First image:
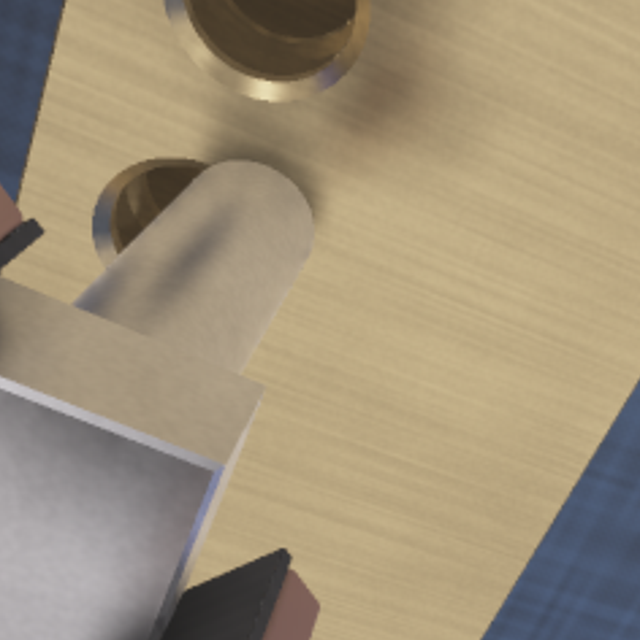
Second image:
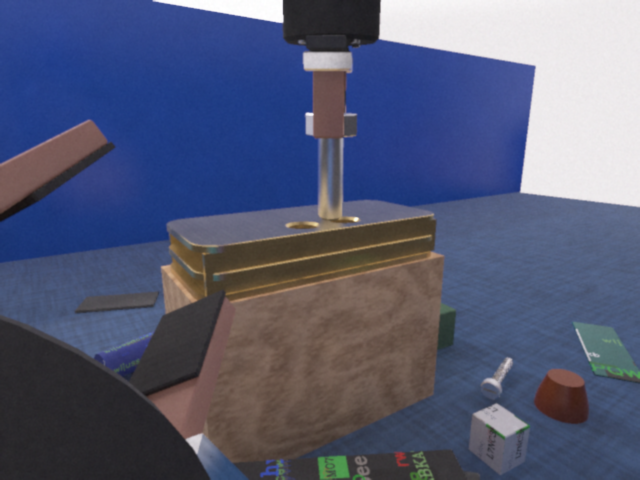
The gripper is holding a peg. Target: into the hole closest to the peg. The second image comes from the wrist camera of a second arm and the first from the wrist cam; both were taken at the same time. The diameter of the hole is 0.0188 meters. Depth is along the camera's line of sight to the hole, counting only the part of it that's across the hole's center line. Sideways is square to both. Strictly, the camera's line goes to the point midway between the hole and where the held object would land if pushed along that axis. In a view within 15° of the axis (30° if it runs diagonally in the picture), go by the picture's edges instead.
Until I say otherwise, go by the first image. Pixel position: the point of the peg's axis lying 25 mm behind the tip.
(192, 299)

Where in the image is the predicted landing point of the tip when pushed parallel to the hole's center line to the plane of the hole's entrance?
(253, 216)

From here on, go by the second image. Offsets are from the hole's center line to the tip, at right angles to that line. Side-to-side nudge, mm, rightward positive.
9.2 mm

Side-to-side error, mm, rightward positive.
-9.2 mm

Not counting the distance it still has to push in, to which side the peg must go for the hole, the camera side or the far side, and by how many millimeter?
To the camera side, 1.2 mm.

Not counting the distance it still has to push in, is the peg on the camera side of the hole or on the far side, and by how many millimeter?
On the far side, 1.2 mm.

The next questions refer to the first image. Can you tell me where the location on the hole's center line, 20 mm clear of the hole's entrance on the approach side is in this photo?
(145, 323)

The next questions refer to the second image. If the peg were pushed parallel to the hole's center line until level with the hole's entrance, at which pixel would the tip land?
(330, 219)

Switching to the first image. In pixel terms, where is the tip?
(252, 219)

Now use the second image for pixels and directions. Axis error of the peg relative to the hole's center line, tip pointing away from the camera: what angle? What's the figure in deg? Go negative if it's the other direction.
6

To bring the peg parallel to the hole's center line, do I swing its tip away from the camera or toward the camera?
Toward

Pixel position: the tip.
(330, 218)

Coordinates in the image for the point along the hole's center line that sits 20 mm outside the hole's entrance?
(344, 190)

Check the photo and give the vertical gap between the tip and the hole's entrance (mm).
0.8

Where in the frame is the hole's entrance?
(343, 219)

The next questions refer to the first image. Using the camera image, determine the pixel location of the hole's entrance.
(186, 243)

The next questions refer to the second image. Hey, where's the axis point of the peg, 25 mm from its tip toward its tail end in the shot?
(330, 181)

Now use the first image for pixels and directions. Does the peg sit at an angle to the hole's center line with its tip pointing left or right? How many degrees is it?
6° right

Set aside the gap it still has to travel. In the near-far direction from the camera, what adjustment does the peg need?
Move it farther from the camera.

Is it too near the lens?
Yes
